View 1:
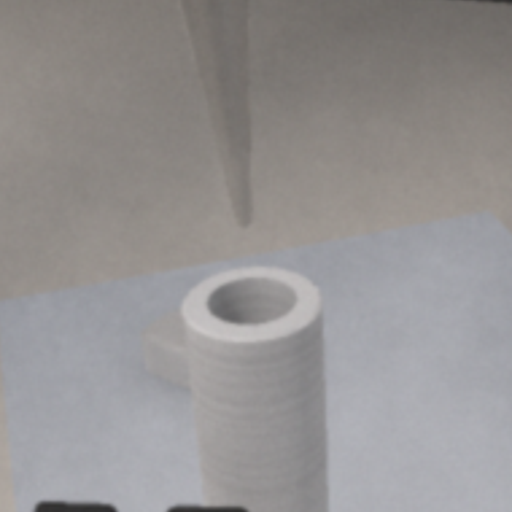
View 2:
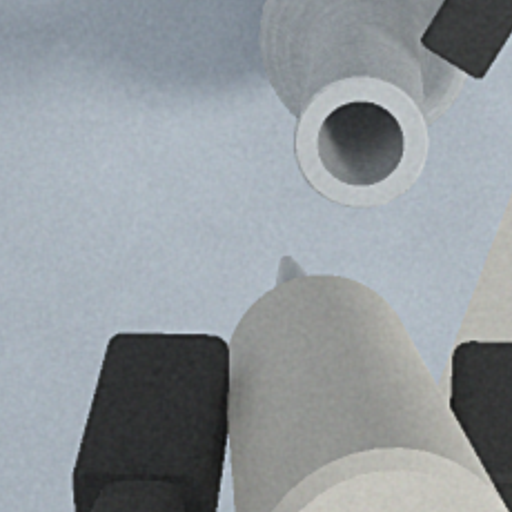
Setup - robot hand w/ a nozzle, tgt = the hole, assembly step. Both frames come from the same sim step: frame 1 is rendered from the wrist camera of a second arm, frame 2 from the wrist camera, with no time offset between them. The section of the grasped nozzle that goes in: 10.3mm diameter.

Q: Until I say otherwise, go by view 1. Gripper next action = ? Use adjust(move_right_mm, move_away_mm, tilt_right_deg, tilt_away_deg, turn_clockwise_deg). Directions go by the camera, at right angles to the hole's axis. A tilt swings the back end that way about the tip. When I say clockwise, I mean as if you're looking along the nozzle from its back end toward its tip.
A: adjust(0.2, -17.3, 2, 10, 0)
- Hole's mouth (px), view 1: [251, 300]
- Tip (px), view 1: [244, 222]
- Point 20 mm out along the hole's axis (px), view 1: [239, 143]
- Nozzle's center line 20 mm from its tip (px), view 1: [226, 91]
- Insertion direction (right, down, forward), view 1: [0.10, 0.89, 0.44]
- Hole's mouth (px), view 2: [360, 143]
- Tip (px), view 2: [287, 263]
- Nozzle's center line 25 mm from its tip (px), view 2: [302, 313]
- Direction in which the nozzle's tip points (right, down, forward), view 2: [-0.13, 0.02, 0.99]
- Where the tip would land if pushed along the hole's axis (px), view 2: [287, 259]
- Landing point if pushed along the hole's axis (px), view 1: [245, 233]
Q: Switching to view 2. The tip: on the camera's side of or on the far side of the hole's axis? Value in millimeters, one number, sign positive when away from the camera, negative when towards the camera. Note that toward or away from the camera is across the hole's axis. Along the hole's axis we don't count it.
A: 15.9
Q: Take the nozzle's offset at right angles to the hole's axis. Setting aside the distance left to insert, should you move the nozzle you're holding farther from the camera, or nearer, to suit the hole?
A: Nearer
